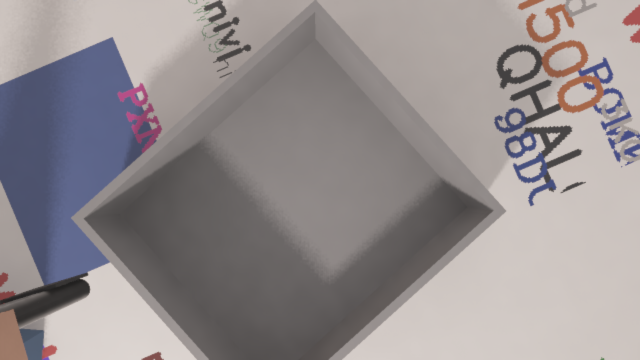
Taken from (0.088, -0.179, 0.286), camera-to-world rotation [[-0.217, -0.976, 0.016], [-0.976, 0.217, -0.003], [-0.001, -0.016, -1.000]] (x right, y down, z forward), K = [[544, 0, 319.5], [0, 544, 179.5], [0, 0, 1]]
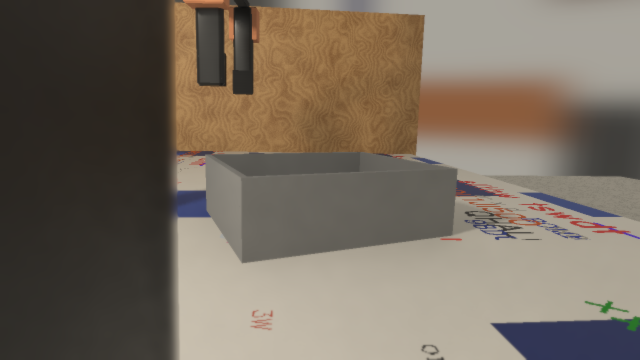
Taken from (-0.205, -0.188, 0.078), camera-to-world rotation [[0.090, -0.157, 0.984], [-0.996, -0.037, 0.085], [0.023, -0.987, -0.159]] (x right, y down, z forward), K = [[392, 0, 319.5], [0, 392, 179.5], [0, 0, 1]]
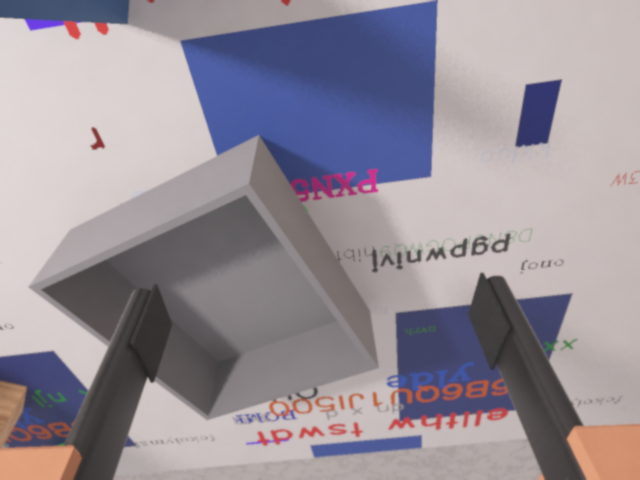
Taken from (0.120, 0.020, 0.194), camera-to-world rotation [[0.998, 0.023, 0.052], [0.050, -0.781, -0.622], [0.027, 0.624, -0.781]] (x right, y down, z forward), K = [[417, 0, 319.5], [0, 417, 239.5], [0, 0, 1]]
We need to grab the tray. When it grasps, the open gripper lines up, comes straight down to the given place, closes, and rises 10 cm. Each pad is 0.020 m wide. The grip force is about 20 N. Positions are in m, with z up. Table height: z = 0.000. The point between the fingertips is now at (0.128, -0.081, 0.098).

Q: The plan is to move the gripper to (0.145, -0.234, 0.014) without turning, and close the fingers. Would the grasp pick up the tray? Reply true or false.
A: false

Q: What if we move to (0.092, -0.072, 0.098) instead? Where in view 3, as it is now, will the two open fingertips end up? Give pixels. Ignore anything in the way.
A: (44, 283) and (370, 271)

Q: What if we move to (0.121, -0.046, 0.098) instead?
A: (119, 219) and (485, 206)

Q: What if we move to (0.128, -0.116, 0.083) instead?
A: (190, 336) and (438, 327)

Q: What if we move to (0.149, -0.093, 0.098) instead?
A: (232, 328) and (522, 318)

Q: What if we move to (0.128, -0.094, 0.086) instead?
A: (180, 306) and (453, 296)

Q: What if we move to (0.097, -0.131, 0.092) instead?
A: (114, 376) and (361, 367)

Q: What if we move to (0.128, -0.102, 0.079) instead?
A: (187, 305) and (443, 296)
